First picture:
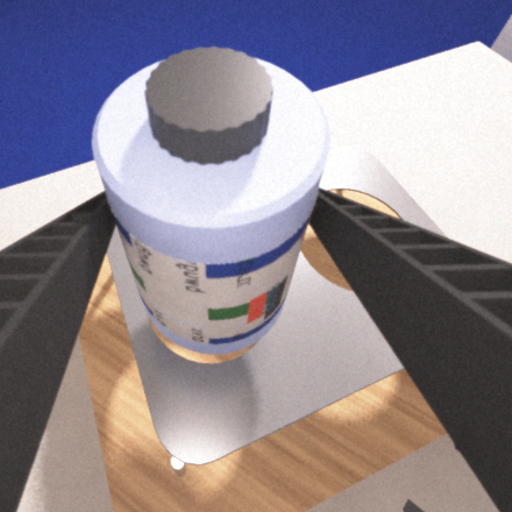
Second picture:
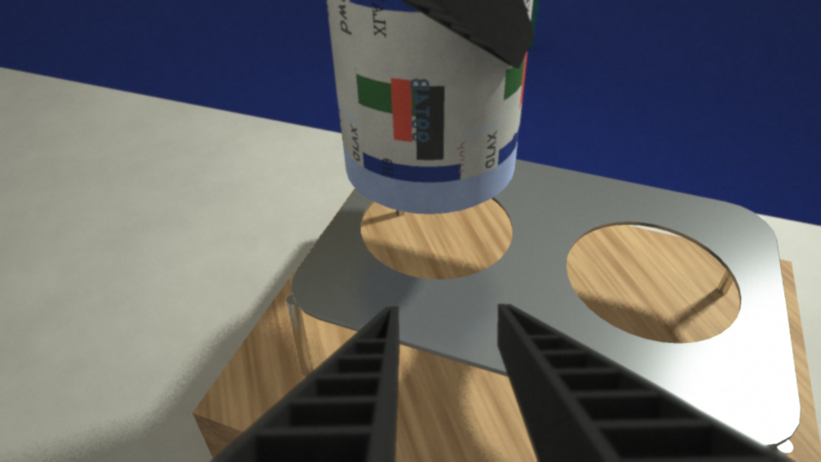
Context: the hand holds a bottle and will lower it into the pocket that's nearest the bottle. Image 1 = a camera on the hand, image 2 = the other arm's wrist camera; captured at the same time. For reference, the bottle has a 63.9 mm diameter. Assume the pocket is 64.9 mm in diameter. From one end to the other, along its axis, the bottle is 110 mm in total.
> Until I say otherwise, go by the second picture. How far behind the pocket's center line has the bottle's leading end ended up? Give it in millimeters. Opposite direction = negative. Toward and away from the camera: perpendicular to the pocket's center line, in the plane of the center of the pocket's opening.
-5.3
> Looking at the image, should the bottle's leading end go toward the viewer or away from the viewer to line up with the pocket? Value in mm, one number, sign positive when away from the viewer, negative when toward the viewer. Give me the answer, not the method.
5.3
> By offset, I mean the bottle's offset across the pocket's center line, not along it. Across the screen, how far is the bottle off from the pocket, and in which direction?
3.5 mm to the left
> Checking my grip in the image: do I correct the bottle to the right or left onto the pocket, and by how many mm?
Right, 3.5 mm
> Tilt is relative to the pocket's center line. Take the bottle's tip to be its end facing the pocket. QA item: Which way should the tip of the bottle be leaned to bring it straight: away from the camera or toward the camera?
The tip should be leaned 2.0° away from the camera.
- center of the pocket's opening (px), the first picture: (208, 292)
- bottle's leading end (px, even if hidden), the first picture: (212, 276)
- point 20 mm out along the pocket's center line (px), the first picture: (209, 276)
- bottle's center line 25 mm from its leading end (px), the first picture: (211, 249)
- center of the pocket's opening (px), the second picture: (436, 224)
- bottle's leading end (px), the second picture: (429, 166)
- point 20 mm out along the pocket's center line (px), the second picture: (438, 187)
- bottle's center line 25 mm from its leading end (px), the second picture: (429, 107)
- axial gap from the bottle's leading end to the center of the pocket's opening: 34.1 mm
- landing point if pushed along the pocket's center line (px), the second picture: (427, 232)
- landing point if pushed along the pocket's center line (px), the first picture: (209, 305)
